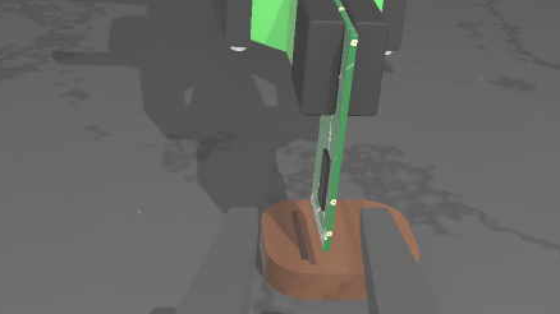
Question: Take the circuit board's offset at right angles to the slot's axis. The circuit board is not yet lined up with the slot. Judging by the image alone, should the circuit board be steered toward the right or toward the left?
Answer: Toward the left

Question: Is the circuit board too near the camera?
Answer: Yes

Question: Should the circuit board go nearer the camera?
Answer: No
